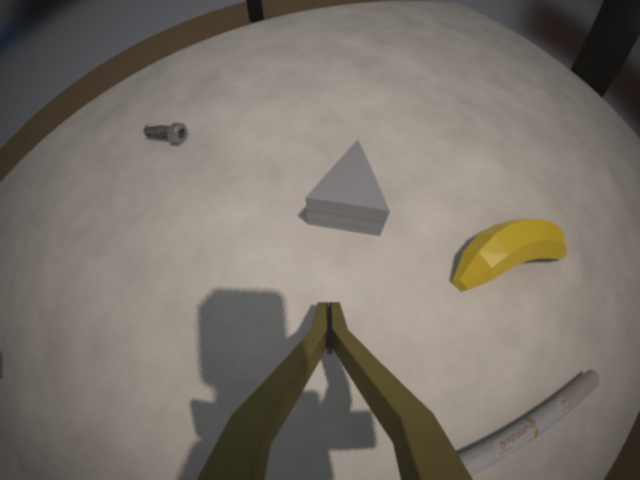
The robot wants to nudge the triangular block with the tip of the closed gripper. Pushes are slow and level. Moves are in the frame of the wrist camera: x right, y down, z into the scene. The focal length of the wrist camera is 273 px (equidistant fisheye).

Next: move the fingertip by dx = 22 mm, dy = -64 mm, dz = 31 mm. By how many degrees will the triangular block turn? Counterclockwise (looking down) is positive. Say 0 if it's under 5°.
23

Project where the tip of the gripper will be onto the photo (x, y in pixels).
(362, 193)

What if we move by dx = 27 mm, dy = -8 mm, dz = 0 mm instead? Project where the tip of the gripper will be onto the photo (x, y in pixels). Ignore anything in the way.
(381, 294)
